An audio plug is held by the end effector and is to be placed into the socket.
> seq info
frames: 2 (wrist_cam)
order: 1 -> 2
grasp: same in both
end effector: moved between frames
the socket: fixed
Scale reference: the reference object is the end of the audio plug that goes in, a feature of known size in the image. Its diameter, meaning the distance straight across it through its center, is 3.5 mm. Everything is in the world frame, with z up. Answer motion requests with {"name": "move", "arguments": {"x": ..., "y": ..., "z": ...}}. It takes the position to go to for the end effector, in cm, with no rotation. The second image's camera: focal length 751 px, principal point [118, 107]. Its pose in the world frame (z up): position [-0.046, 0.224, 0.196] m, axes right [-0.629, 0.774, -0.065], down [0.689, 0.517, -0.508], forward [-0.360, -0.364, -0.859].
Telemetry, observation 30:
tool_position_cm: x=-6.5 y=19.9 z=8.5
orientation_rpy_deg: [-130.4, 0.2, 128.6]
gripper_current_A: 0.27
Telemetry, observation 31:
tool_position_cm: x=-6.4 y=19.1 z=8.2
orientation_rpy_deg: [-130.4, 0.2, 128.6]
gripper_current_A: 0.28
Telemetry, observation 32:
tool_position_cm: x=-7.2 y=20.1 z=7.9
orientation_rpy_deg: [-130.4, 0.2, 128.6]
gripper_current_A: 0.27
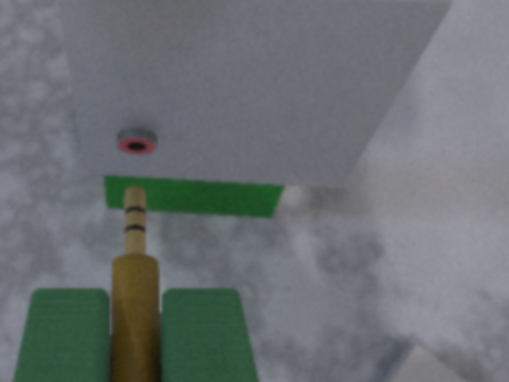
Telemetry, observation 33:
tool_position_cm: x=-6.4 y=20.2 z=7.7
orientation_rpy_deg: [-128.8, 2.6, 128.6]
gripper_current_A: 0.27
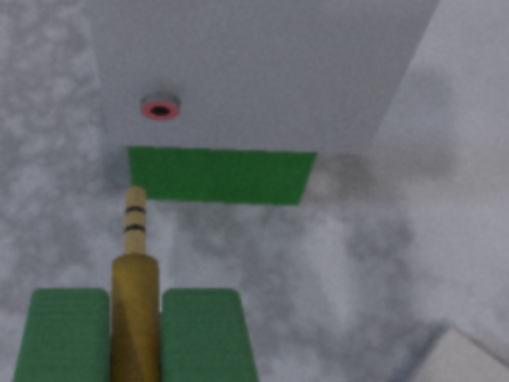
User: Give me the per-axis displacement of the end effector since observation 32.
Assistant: x=0.8 y=0.1 z=-0.2

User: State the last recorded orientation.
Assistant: [-128.8, 2.6, 128.6]

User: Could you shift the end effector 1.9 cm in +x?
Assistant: {"name": "move", "arguments": {"x": -4.5, "y": 20.2, "z": 7.7}}
